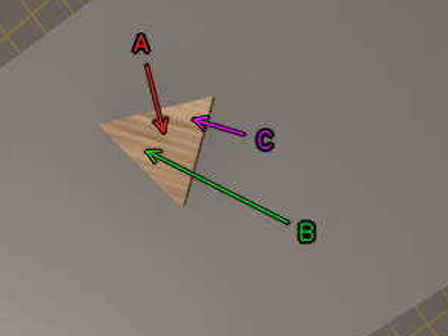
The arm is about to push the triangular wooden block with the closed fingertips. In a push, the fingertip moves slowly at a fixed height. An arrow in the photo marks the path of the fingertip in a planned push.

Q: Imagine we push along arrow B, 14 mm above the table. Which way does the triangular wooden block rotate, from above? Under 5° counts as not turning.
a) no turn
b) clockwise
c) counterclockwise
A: b
